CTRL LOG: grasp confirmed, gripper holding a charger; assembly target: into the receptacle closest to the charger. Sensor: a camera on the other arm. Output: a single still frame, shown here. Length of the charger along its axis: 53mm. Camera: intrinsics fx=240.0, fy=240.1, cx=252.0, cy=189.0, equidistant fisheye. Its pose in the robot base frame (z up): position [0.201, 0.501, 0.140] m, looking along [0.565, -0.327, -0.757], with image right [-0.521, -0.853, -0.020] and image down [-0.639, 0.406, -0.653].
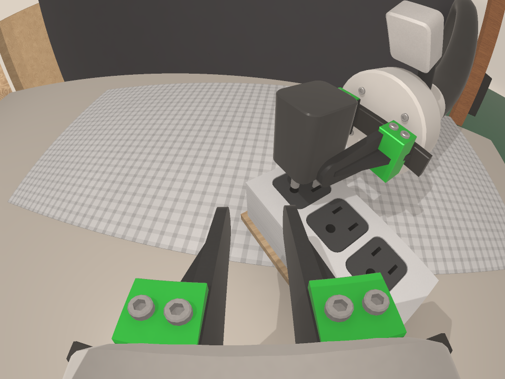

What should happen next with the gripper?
It's lined up and straight, so slide it straight in.

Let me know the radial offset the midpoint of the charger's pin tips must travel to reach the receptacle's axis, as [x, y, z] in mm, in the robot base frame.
[0.0, 0.0, 0.0]

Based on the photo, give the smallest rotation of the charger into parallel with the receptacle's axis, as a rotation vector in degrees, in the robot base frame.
[0, 0, 0]

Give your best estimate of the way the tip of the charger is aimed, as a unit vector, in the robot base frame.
[0.00, 0.00, -1.00]
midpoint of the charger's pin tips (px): (302, 181)
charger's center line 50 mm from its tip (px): (316, 101)
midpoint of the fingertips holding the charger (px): (299, 159)
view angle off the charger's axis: 44°
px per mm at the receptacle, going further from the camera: 1.3
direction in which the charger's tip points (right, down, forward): [0.02, 0.65, 0.76]
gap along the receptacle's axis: 2.9 mm
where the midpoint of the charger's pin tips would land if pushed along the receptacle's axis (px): (302, 185)
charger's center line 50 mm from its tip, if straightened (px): (316, 101)
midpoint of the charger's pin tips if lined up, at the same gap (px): (302, 181)
